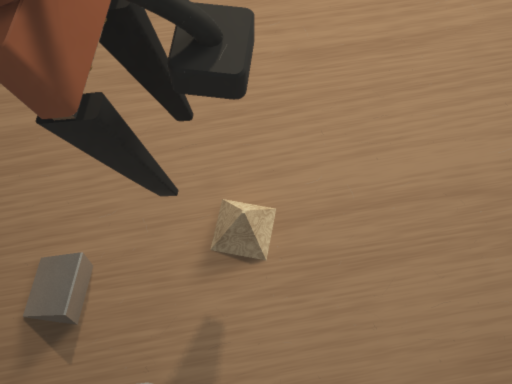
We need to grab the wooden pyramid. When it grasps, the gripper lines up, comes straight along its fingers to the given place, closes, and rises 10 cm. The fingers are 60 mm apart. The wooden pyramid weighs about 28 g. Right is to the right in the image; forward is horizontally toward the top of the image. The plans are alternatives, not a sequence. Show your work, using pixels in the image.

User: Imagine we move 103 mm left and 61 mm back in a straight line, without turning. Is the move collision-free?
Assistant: Path of the gripper's tip: (178, 154) to (27, 229)
Height above the table: 145 mm to 145 mm
Nothing is in the way.
Answer: Yes.

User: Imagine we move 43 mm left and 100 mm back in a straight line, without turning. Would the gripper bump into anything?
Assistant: Path of the gripper's tip: (178, 154) to (106, 283)
Height above the table: 145 mm to 145 mm
Nothing is in the way.
Answer: No.
